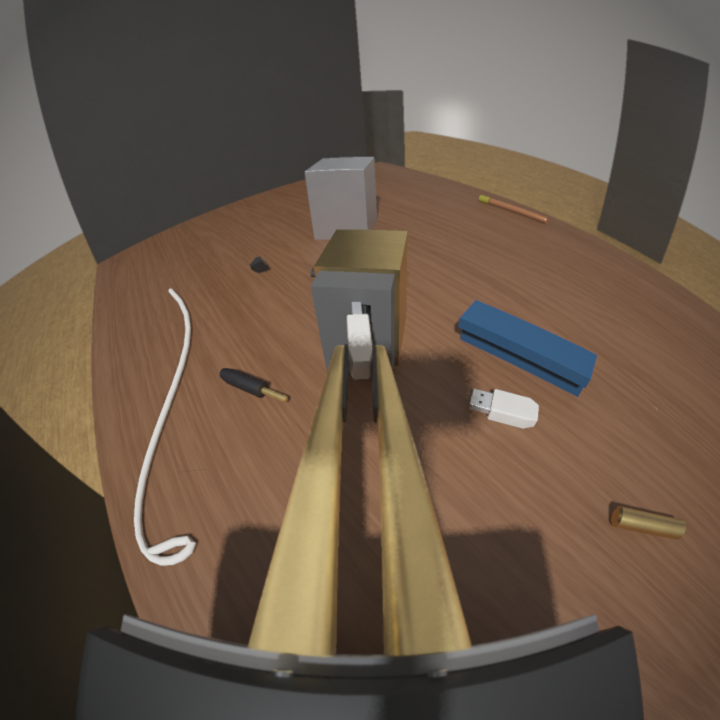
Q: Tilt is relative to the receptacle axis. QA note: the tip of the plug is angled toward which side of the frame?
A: Left

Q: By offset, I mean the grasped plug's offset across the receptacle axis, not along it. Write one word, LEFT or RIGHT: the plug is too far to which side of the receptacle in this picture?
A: LEFT
